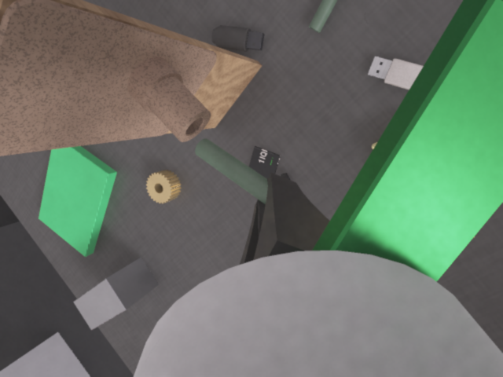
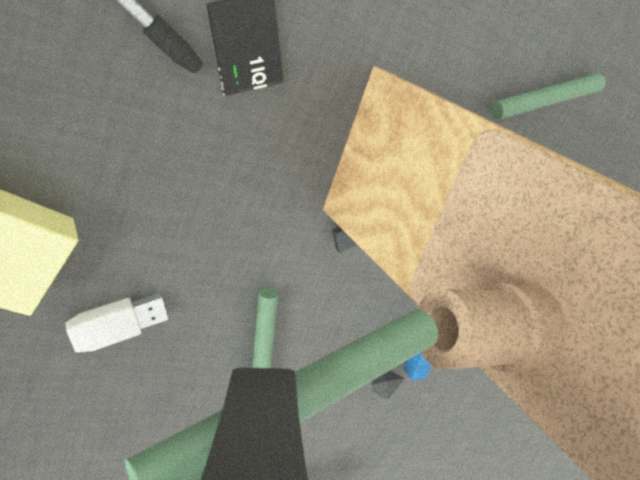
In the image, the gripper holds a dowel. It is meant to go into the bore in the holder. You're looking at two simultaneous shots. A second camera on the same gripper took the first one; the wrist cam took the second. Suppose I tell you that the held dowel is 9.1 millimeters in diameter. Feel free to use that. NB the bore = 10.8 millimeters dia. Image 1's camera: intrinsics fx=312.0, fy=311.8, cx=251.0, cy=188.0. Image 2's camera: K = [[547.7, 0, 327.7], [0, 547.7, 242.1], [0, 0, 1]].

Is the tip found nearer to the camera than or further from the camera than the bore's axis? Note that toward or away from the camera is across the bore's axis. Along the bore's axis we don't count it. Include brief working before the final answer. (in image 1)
Image 1: tip at (202, 147), bore at (195, 126)
Image 2: tip at (423, 327), bore at (441, 328)
Let g be the gap along the axis, d the offset away from image 1's camera, and s the offset to the right in image 1
s ≈ -4.2 mm
In image 1 it looks 8.9 mm out along the axis: 0.93 g + 0.37 d + 0.01 s = 8.9
In image 2 it looks -0.4 mm across the axis (down is positive): -0.91 d + 0.42 s = -0.4
Solving: g = 10.2 mm, d = -1.5 mm
Answer: nearer
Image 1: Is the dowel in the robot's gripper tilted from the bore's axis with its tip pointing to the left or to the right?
left
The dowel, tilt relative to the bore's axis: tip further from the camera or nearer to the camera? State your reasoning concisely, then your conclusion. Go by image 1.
If it were straight, the dowel would be seen about 72° from end-on
It's seen about 54° from end-on
Its back end leans 72 - 54 = 18° nearer to the camera, so its tip points further from the camera
Answer: further
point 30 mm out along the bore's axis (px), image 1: (238, 171)
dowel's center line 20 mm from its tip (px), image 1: (233, 168)
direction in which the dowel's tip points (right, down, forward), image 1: [-0.74, -0.53, 0.42]
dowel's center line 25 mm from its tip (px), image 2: (340, 373)
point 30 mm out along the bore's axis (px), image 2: (342, 331)
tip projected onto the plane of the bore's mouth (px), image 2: (454, 326)
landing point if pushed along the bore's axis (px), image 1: (188, 132)
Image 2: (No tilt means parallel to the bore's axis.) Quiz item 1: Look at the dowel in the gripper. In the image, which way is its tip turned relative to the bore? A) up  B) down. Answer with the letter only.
A
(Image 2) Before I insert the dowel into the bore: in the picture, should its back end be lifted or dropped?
Lifted
